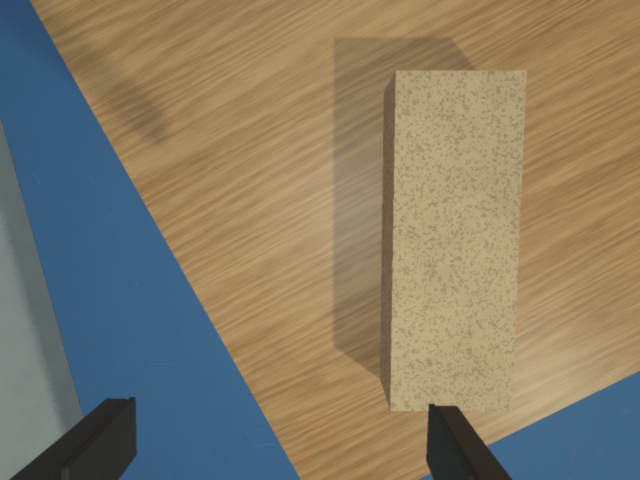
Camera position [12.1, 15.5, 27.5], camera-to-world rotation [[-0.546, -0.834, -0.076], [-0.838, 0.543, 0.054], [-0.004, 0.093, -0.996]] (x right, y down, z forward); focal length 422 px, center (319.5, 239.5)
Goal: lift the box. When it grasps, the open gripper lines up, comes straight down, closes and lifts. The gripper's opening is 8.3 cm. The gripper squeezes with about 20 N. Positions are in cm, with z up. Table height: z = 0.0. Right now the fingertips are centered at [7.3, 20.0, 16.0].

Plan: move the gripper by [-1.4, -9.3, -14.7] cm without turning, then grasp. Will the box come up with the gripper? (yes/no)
yes

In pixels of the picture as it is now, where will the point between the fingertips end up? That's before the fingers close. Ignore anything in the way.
[439, 242]

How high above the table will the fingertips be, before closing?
1.2 cm

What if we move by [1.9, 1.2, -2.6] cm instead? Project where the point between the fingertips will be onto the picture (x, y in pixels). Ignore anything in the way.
[231, 361]

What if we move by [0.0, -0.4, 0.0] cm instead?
[292, 421]

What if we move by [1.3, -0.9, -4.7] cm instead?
[294, 327]

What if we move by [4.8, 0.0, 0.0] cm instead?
[186, 290]

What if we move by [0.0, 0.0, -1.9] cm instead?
[287, 397]

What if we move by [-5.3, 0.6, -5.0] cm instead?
[351, 474]
